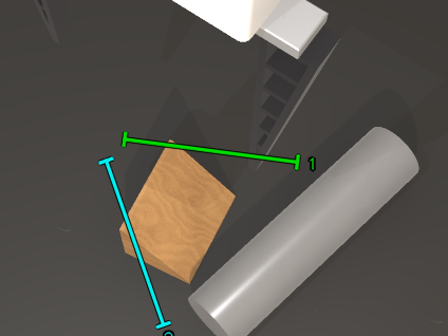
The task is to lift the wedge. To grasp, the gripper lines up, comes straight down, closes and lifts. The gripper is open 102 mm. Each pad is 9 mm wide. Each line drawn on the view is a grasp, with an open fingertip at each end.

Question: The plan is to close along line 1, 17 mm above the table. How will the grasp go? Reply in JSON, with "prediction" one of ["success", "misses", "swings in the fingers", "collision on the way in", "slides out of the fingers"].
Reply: {"prediction": "misses"}
